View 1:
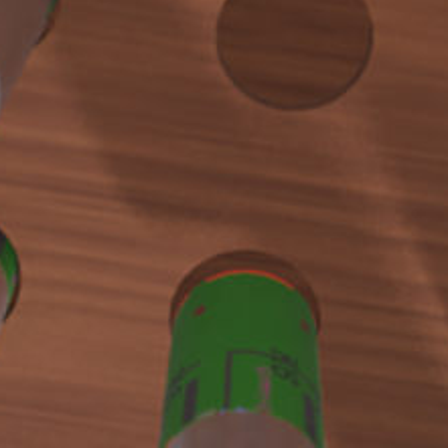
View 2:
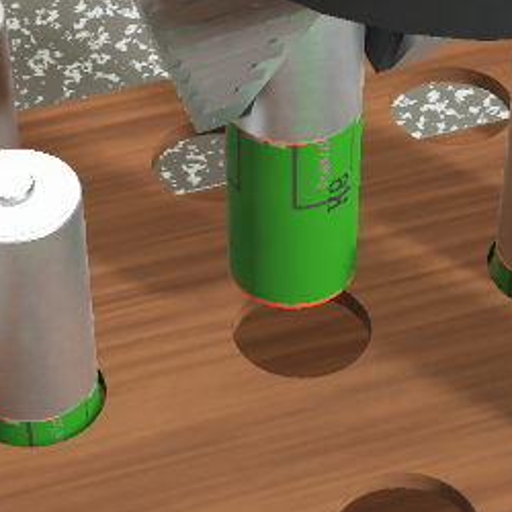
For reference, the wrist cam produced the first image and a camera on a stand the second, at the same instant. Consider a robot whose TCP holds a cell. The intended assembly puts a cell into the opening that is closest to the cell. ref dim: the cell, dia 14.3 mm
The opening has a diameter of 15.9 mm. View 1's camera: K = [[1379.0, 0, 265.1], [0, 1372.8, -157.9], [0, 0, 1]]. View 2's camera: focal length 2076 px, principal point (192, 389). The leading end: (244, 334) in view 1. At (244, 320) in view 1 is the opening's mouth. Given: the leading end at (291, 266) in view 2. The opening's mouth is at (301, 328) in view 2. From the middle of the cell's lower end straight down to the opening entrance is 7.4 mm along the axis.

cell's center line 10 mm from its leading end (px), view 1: (243, 392)
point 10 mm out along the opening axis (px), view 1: (243, 374)
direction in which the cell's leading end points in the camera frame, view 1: [0.00, -0.18, 0.98]
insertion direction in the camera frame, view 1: [0.00, -0.18, 0.98]
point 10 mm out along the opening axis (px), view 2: (302, 263)
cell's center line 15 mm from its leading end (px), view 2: (292, 163)
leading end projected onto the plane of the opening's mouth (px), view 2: (291, 313)
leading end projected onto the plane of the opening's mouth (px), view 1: (245, 296)
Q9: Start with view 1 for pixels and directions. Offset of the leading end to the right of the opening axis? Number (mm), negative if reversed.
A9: 0.0
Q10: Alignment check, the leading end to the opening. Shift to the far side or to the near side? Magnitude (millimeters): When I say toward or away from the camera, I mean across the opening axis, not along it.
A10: 2.7 mm to the far side
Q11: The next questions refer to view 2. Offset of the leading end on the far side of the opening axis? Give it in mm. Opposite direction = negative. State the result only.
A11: 2.4
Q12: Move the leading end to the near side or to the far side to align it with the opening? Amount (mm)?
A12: 2.4 mm to the near side
